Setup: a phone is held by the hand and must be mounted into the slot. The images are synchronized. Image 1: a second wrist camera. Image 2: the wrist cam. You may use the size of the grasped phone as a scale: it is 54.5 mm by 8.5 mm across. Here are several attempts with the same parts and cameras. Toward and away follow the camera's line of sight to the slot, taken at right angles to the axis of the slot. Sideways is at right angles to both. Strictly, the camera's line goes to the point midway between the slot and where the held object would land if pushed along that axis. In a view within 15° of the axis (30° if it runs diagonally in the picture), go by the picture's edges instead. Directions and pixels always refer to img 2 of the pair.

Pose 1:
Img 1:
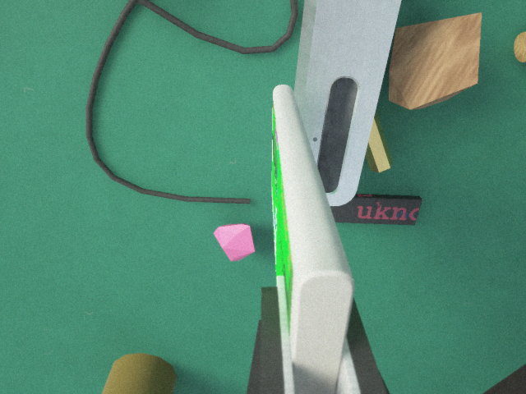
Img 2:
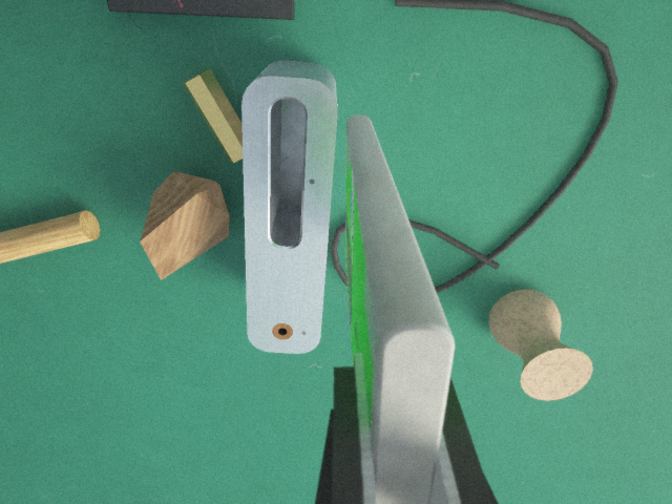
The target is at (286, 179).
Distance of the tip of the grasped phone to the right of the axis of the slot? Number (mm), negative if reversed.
26
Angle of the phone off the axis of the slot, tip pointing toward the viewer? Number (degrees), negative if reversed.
-1
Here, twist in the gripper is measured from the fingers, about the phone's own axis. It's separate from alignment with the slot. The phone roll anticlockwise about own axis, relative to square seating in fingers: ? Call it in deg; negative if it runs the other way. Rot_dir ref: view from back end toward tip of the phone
0
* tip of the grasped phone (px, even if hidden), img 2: (357, 192)
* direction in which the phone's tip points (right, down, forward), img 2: [0.00, -0.48, 0.88]

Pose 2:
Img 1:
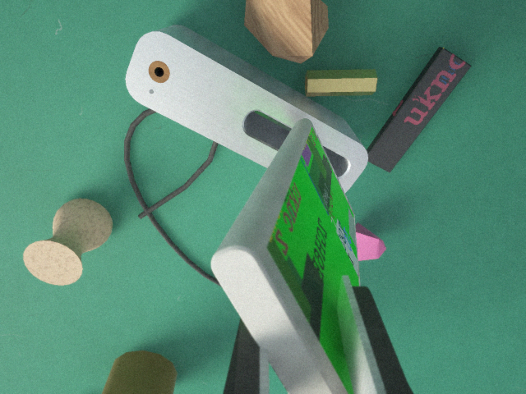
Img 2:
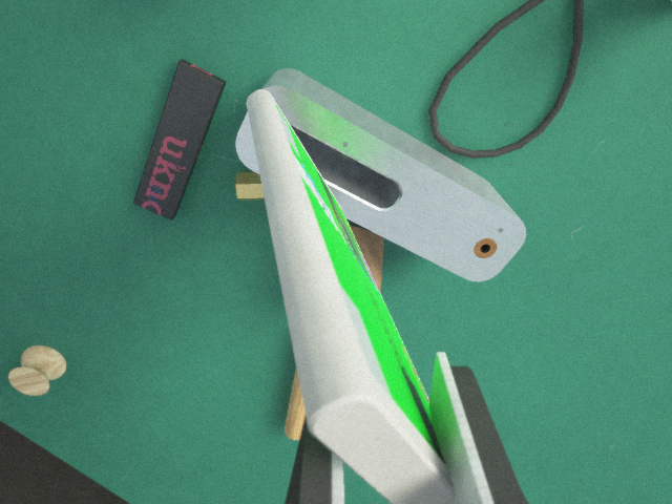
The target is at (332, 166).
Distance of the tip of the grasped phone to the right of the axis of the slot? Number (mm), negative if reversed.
-12
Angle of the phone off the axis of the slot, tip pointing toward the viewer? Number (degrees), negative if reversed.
5
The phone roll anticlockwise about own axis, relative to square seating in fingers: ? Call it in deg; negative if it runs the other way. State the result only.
28
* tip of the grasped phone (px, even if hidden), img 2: (298, 161)
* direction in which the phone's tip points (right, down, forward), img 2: [-0.21, -0.58, 0.79]

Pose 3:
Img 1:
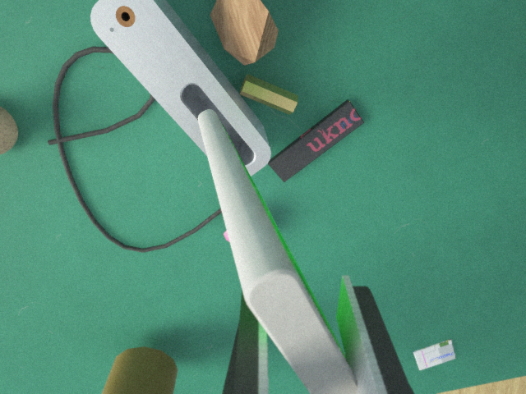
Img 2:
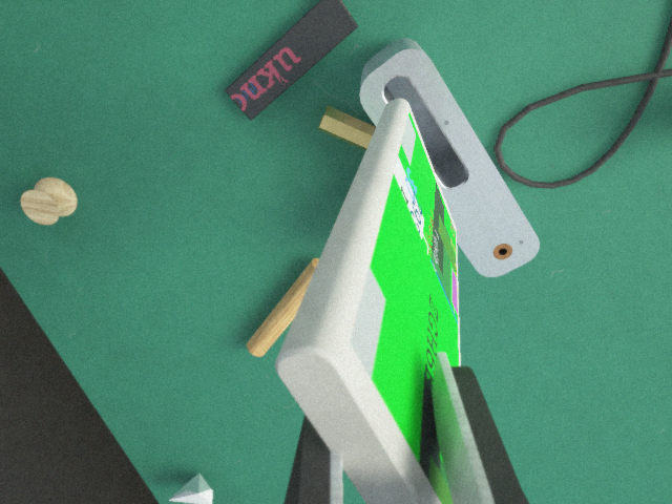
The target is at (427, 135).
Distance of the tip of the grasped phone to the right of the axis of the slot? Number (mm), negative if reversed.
-6
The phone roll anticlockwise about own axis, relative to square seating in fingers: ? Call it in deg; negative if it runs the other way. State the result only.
26
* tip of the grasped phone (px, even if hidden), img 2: (422, 173)
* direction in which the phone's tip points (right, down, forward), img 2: [0.21, -0.54, 0.82]
